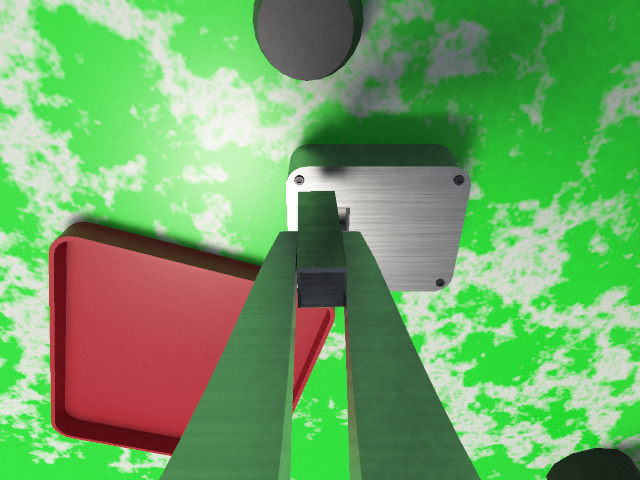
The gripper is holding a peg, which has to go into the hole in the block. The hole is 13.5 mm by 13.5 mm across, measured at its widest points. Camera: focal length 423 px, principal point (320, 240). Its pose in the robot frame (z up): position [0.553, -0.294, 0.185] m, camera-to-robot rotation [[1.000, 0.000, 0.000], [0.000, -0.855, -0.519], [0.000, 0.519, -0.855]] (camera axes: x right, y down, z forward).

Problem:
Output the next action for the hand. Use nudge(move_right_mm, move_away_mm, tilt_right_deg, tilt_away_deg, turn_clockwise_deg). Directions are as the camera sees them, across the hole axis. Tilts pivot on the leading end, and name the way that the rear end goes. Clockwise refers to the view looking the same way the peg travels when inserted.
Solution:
nudge(5.9, 17.8, -2, 0, 0)

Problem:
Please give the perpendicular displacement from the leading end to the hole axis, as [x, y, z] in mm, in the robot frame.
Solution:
[6.3, -17.6, 0.0]

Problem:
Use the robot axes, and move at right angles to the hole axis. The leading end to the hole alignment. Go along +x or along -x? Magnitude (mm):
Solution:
+x, 6.3 mm

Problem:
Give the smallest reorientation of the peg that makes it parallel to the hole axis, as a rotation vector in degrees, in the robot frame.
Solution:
[0, -2, 0]
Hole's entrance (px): (331, 223)
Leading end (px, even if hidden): (316, 206)
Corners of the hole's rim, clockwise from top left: (315, 209), (348, 209), (347, 236), (315, 236)
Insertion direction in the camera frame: [0.00, -0.52, 0.85]
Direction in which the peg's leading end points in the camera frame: [-0.04, -0.51, 0.86]

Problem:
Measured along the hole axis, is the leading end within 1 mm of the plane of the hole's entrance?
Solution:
No
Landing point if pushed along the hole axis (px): (316, 185)
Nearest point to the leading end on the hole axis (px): (332, 247)
